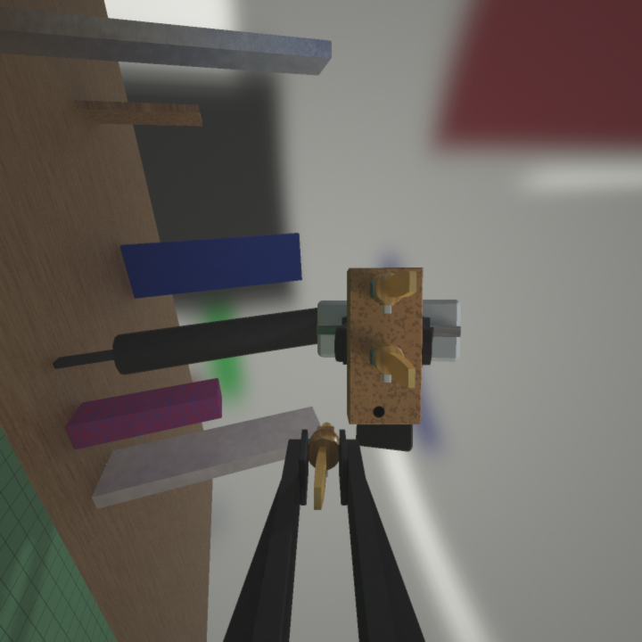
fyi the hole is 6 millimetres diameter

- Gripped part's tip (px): [326, 427]
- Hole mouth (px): [378, 411]
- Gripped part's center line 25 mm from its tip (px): [324, 445]
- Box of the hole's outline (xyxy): [372, 406, 384, 417]
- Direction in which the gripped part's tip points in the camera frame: [0.06, 0.05, 1.00]
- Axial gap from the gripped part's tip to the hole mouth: 0.6 mm
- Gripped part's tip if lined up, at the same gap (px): [379, 412]
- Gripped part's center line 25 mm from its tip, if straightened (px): [327, 451]
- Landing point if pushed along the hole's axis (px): [326, 427]
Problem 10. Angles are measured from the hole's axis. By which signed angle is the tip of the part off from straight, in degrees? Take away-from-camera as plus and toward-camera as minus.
+6°
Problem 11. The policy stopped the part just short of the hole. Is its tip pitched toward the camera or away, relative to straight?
Its tip is pitched away from the camera.
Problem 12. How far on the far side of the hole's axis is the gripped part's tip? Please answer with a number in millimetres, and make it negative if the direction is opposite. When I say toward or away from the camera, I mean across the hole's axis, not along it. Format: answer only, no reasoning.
1.1
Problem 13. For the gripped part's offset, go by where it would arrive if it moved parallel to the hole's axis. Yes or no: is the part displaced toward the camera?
No
